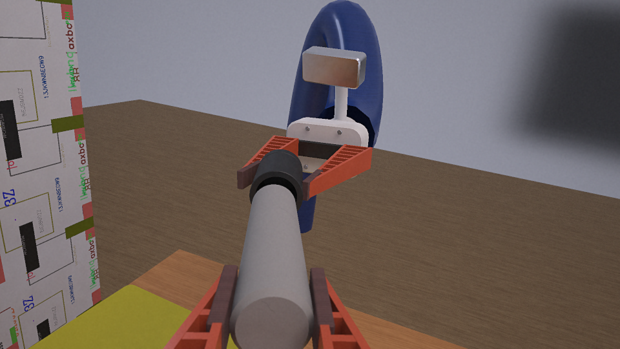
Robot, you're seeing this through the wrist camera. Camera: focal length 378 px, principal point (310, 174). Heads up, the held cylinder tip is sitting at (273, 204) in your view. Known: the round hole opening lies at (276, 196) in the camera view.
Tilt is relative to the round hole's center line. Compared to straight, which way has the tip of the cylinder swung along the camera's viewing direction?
Away from the camera
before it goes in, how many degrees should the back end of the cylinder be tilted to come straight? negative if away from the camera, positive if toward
-4°
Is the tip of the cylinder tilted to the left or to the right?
The tip is tilted to the left.
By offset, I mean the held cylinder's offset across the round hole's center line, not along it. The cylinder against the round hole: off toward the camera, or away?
toward the camera
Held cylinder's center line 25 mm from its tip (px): (273, 218)
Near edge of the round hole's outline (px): (279, 177)
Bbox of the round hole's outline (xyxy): [255, 176, 297, 215]
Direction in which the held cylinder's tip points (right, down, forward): [-0.09, -0.24, 0.97]
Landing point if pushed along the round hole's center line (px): (275, 193)
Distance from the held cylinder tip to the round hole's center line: 2.4 mm
